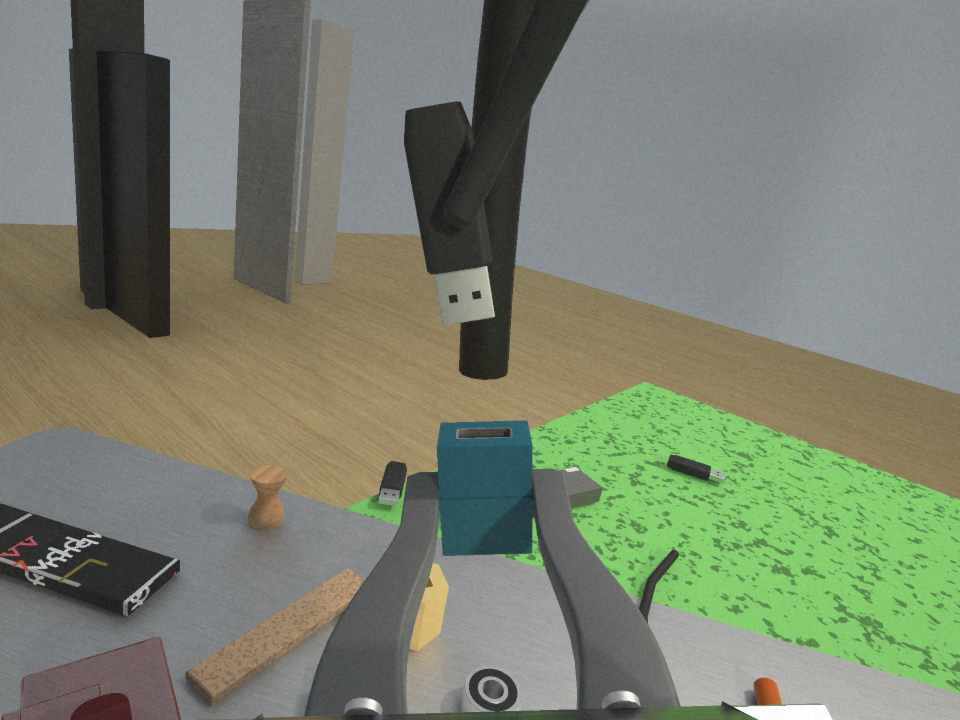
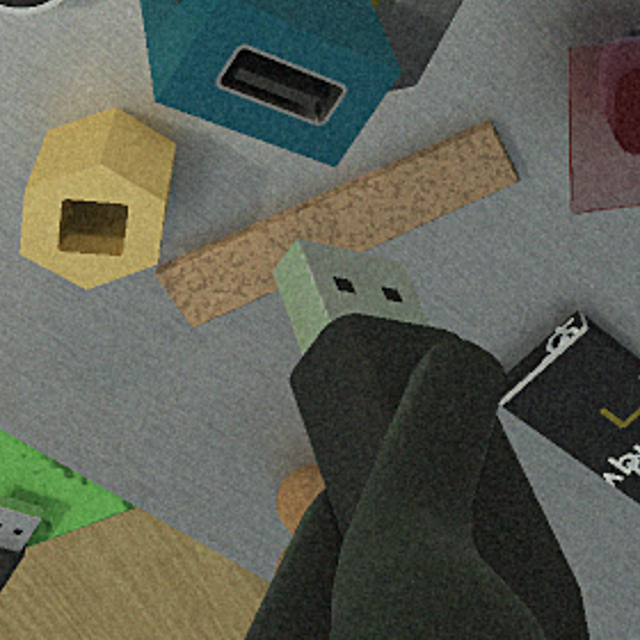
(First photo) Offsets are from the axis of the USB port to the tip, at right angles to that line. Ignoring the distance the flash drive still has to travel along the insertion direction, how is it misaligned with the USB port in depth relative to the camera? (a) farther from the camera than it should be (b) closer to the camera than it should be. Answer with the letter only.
a
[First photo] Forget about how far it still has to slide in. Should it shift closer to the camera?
Yes
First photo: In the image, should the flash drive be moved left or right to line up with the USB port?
Right
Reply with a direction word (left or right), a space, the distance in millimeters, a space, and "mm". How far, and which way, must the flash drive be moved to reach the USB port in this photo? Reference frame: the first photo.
right 2.7 mm
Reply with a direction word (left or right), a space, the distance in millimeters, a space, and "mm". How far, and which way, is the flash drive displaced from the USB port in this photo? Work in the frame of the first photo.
left 2.7 mm
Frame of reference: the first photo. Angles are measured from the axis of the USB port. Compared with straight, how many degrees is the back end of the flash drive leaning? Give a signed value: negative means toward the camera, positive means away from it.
+2°
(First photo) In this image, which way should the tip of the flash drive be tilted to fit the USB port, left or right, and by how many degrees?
Left, 7 degrees
